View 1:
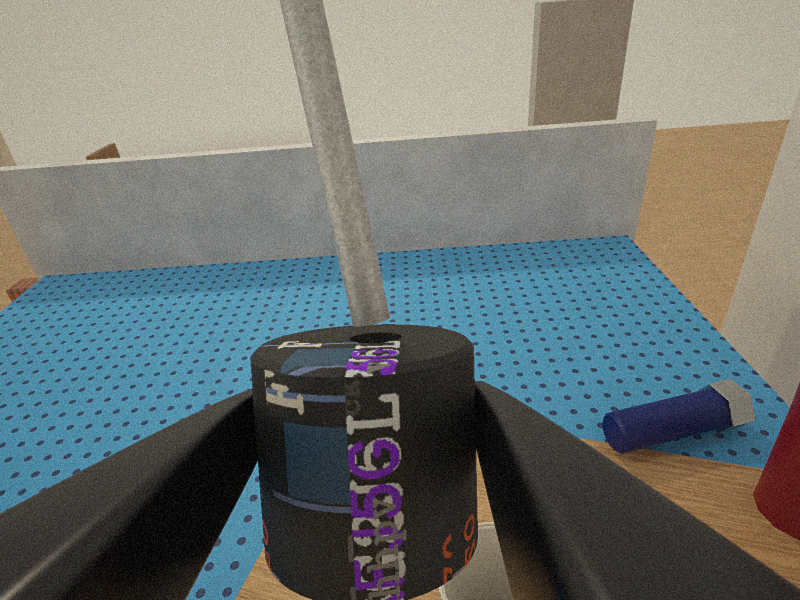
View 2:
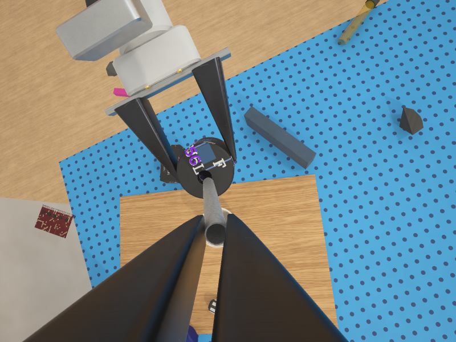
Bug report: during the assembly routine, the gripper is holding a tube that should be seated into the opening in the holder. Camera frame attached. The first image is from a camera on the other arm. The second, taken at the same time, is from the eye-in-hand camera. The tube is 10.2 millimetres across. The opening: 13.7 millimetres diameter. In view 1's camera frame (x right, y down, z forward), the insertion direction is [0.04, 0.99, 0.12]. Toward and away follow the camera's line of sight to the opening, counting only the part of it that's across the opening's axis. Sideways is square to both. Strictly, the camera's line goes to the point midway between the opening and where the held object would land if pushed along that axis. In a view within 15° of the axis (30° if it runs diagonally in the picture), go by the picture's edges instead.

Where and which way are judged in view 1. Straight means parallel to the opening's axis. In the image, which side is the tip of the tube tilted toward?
Right
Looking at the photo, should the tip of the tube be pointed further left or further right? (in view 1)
It should be pointed further left.
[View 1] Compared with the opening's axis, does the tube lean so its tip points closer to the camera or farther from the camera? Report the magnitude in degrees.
2° farther
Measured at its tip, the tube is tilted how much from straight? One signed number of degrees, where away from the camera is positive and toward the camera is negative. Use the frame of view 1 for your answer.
+2°
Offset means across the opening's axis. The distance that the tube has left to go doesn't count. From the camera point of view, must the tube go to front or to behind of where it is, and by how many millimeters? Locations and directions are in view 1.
To front, 5.7 mm
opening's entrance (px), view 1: (375, 337)
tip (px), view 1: (371, 320)
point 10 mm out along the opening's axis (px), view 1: (374, 298)
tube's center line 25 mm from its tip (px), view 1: (351, 228)
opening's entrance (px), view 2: (204, 177)
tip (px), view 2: (208, 183)
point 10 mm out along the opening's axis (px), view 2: (203, 180)
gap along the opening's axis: 0.35 cm
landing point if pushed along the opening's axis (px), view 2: (208, 182)
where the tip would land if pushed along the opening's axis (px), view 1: (372, 333)
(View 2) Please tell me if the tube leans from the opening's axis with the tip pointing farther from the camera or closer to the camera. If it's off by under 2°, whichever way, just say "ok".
farther
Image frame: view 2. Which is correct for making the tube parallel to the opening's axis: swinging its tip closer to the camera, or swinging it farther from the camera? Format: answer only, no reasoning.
closer
